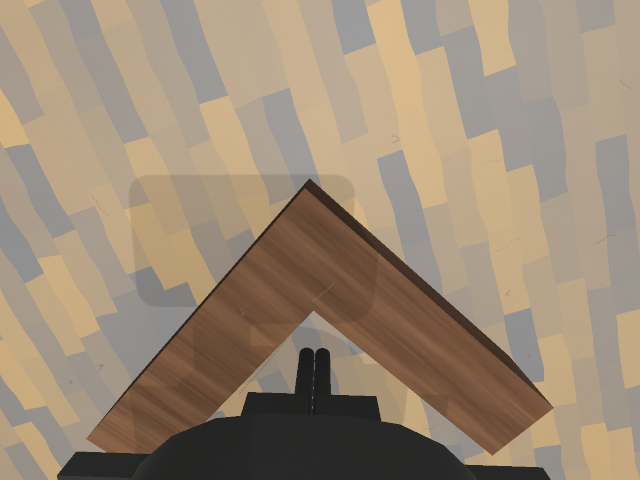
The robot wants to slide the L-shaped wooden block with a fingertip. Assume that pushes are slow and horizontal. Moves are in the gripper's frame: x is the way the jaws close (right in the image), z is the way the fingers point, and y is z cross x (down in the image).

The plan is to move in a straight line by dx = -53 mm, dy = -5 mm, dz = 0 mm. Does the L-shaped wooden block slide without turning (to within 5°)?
No.

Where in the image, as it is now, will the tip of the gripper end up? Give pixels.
(153, 342)

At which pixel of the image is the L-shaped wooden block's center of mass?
(310, 331)

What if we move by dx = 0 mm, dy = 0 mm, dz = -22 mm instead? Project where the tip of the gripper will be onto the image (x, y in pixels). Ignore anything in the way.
(312, 409)
